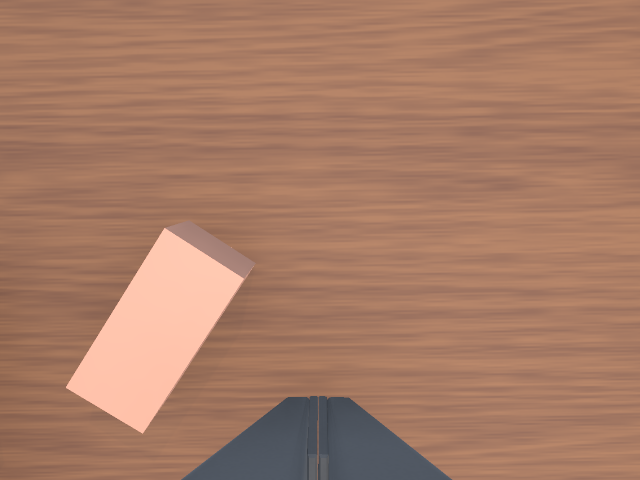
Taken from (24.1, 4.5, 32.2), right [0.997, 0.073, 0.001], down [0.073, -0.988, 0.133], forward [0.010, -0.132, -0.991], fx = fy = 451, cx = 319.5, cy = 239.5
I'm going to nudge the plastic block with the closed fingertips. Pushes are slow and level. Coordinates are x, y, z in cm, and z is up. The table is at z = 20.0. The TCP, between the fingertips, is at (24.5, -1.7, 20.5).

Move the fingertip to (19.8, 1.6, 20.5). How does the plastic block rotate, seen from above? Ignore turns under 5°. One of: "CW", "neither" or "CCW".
CCW
